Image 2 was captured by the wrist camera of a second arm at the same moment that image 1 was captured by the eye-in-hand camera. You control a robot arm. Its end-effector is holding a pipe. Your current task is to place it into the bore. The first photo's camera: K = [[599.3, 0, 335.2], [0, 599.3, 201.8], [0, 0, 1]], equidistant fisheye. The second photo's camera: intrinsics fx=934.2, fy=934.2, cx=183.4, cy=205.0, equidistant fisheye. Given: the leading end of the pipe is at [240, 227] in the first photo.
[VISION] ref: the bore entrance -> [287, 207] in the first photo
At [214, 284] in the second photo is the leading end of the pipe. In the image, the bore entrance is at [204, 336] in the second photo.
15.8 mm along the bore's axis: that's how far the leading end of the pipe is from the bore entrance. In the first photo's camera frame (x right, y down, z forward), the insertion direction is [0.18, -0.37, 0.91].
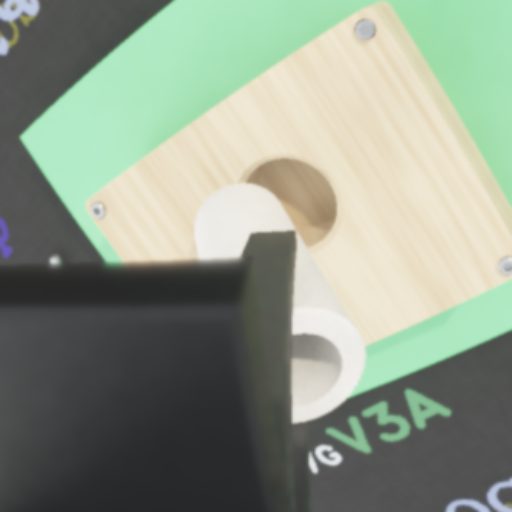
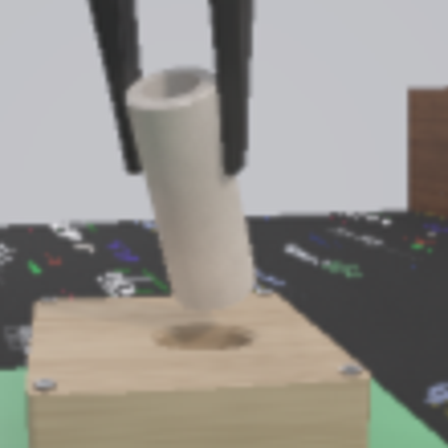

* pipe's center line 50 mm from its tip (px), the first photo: [272, 308]
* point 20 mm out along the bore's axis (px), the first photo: [270, 232]
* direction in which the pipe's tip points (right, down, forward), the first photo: [-0.29, -0.34, 0.89]
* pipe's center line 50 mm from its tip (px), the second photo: [186, 158]
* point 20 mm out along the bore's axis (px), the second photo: [203, 278]
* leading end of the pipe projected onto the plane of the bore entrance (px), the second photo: [214, 329]
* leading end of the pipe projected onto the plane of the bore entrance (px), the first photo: [255, 208]
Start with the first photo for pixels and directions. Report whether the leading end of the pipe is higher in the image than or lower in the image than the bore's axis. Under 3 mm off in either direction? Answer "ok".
ok
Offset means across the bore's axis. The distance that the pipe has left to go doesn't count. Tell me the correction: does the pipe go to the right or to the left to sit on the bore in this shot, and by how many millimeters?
To the right, 11 millimeters
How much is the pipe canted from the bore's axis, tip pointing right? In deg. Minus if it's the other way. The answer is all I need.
-27
